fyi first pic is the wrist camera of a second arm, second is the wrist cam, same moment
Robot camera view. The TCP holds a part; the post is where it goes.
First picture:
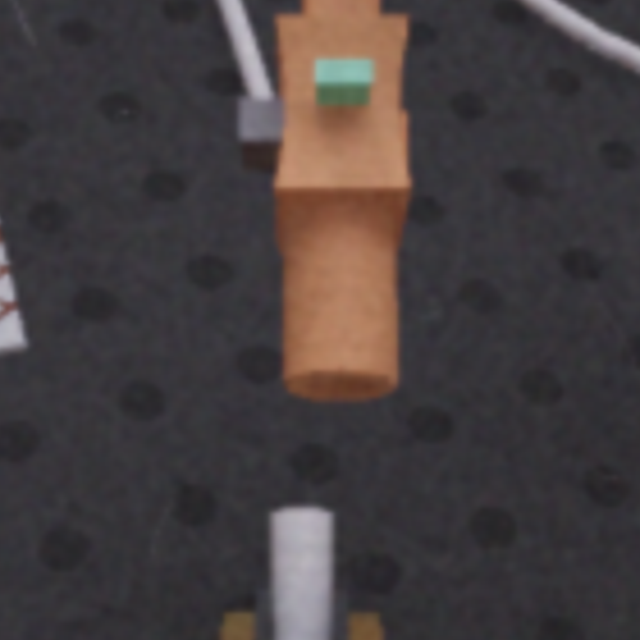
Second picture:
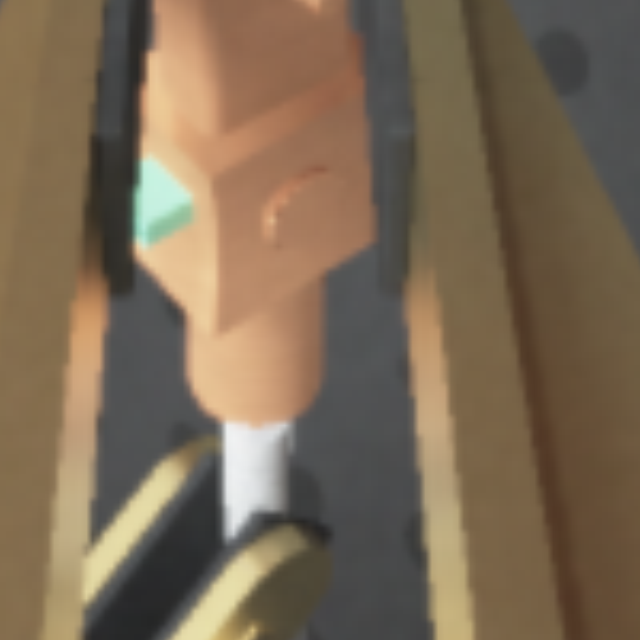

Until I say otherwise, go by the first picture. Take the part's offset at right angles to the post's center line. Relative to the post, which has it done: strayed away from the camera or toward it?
toward
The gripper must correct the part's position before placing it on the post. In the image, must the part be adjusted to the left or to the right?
To the left
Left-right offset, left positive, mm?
-3 mm
